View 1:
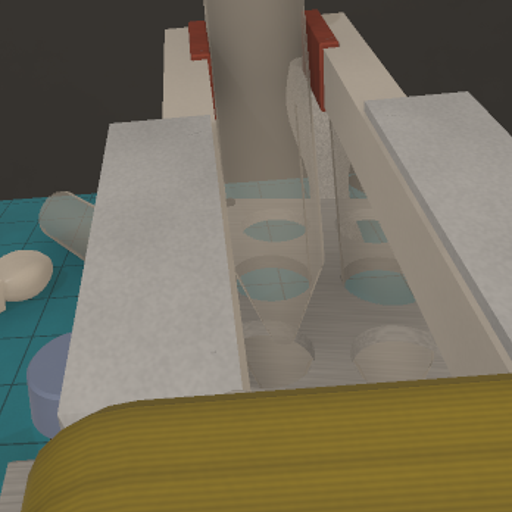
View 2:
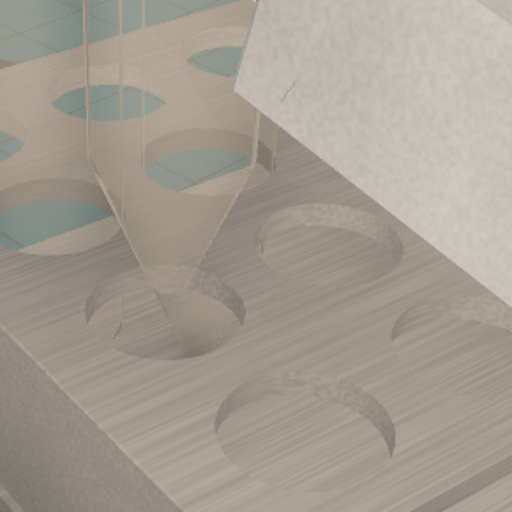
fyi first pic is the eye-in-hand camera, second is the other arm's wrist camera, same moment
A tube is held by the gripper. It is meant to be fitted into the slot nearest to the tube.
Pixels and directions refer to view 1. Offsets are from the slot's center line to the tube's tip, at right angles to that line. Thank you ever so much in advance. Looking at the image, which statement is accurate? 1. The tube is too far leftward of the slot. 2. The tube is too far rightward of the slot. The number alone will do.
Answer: 2

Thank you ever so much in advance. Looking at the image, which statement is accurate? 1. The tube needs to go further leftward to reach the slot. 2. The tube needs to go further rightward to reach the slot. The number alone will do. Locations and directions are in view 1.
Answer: 1

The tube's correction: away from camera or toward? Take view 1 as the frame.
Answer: Toward the camera.

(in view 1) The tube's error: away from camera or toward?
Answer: Away from the camera.

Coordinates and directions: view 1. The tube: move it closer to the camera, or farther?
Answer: Closer
